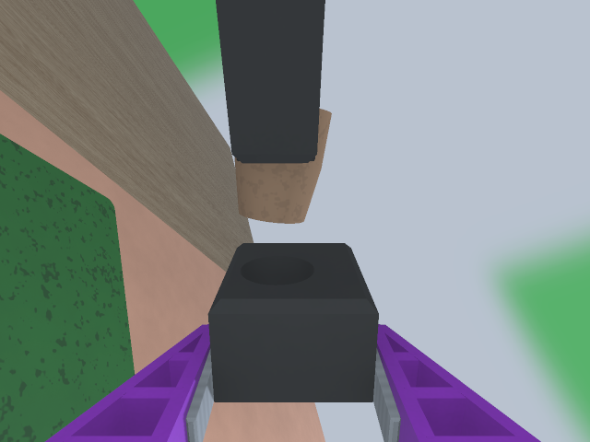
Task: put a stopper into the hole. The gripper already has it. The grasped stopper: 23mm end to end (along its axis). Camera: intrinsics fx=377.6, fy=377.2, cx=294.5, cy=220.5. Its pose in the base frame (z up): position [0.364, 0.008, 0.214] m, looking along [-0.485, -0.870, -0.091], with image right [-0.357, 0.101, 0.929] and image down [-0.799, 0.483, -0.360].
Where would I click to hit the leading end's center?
(271, 216)
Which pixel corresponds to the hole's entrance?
(277, 269)
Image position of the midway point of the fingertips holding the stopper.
(277, 155)
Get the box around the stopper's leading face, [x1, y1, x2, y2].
[238, 209, 304, 223]
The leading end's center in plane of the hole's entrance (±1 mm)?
no
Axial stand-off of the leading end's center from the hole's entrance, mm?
17 mm
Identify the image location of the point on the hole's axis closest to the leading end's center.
(276, 205)
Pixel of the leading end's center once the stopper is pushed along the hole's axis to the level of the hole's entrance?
(273, 286)
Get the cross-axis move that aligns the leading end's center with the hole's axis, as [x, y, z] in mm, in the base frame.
[-2.7, -9.6, 0.6]
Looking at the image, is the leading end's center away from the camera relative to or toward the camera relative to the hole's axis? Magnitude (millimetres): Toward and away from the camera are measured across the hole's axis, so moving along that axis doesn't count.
10 mm toward
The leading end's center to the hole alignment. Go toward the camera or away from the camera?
away
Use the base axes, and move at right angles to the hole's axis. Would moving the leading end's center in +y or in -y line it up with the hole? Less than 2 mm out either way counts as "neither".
-y
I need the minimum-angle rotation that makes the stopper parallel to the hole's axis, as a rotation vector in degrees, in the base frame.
[0, 8, 5]
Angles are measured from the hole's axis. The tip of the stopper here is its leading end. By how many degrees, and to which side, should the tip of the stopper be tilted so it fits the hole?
8° to the right
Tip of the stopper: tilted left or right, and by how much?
Left by 8°
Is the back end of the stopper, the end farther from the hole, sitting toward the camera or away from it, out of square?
Away from it
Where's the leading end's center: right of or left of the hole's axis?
left
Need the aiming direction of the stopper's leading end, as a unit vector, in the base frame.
[-0.82, 0.30, -0.49]
